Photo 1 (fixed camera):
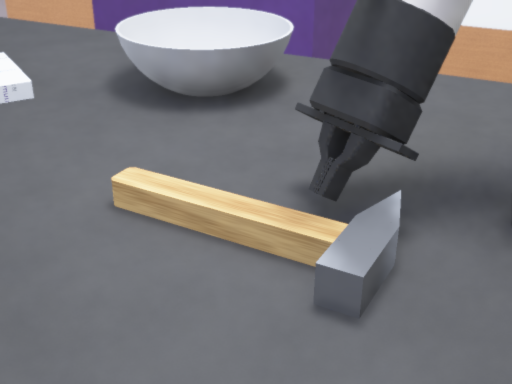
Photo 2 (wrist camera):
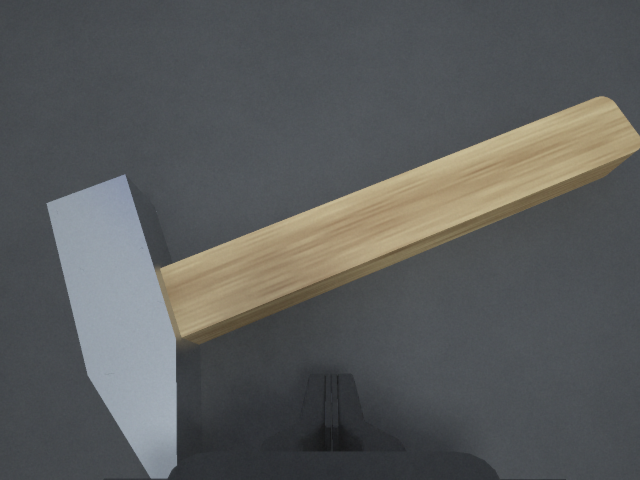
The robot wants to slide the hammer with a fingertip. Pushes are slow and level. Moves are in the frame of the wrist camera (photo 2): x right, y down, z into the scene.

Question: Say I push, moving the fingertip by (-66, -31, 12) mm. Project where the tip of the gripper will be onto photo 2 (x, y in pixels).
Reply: (147, 303)

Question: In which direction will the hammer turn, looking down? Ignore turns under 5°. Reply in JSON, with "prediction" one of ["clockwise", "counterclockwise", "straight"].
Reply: {"prediction": "straight"}

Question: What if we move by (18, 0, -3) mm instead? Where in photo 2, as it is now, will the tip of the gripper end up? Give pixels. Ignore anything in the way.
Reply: (388, 402)
